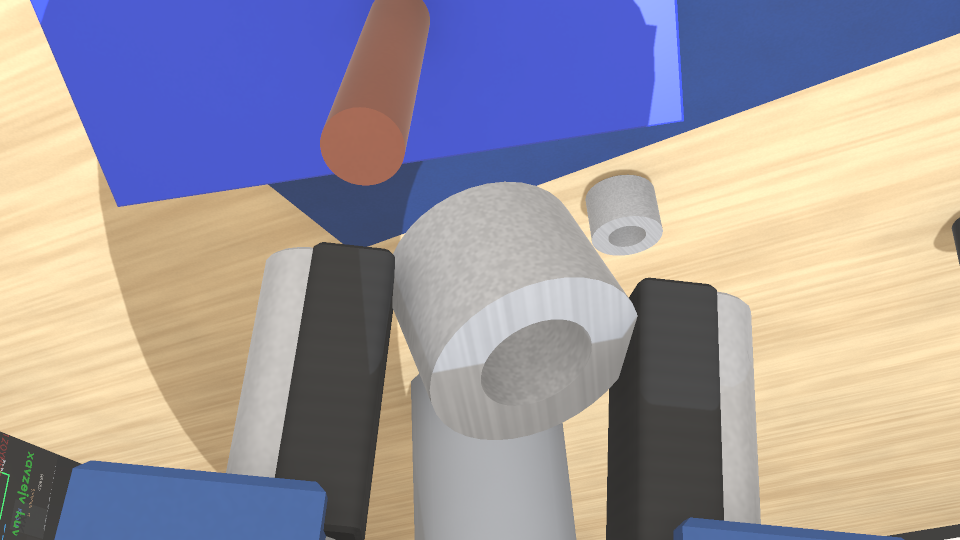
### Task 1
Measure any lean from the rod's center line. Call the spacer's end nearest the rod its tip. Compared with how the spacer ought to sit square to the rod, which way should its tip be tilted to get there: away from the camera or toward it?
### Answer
Away from the camera
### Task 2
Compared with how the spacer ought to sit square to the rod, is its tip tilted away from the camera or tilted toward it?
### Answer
Toward it
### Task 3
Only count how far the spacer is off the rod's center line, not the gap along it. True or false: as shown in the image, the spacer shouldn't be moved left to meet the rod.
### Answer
False
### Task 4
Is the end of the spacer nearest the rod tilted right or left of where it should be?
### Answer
left
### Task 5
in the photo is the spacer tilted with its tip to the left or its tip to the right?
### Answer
left
